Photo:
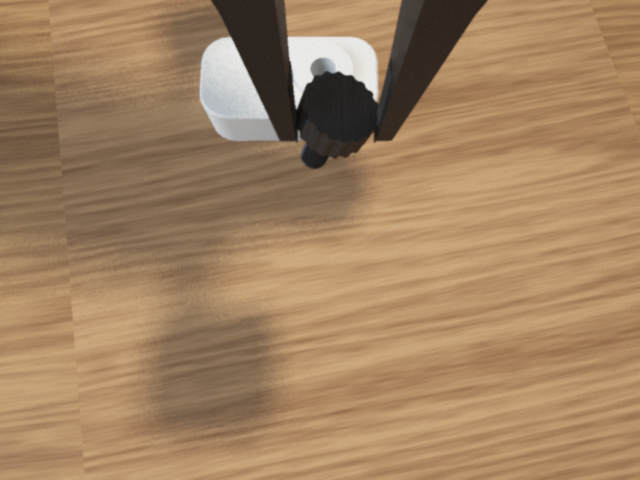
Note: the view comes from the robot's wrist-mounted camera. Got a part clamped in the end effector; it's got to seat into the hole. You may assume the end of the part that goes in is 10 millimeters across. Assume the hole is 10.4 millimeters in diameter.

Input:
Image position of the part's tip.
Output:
(313, 157)

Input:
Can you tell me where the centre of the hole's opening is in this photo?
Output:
(323, 68)

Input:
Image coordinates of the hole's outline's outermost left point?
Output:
(310, 68)

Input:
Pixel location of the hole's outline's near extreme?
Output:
(323, 80)

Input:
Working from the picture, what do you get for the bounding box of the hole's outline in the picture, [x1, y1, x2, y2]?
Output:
[310, 57, 336, 80]

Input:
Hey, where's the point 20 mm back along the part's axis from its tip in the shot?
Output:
(329, 128)

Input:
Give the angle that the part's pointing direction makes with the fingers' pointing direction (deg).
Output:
16

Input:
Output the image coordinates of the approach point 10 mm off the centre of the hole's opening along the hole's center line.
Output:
(323, 52)

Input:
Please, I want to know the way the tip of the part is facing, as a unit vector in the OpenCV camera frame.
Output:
[-0.27, 0.28, 0.92]

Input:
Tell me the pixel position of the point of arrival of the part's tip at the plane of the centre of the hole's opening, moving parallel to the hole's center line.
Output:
(313, 165)

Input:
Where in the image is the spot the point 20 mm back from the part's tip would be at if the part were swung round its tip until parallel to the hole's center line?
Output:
(312, 132)

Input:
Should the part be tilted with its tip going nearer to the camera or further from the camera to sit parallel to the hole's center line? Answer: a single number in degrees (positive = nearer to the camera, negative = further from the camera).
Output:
-5

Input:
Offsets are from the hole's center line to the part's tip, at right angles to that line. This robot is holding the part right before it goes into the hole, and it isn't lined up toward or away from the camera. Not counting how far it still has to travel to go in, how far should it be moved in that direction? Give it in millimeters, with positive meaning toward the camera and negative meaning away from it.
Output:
-40.8 mm

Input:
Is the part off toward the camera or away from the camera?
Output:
toward the camera

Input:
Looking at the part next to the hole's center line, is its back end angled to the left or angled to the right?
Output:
Right

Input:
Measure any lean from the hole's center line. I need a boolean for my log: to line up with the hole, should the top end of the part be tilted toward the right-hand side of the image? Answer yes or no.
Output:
no
